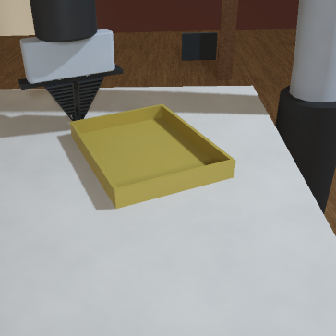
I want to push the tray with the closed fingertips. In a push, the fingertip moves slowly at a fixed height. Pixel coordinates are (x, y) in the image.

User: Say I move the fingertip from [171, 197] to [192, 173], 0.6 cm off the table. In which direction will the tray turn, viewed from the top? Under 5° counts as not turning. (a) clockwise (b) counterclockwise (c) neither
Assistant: b
